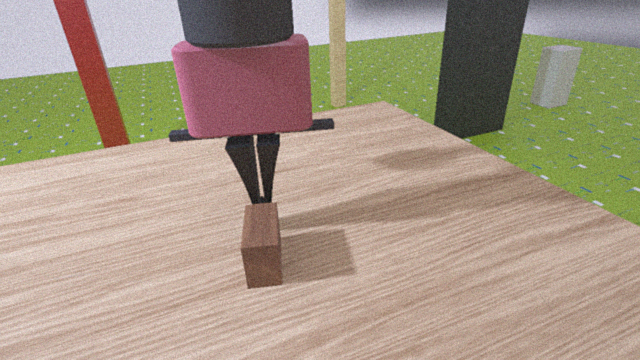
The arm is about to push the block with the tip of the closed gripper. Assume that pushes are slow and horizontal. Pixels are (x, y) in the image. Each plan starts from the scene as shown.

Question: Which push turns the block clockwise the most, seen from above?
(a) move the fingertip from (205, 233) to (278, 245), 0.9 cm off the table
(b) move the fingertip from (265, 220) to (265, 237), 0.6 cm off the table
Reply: (a)

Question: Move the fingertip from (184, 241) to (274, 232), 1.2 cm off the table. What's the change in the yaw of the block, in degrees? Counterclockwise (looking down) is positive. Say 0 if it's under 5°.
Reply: -48
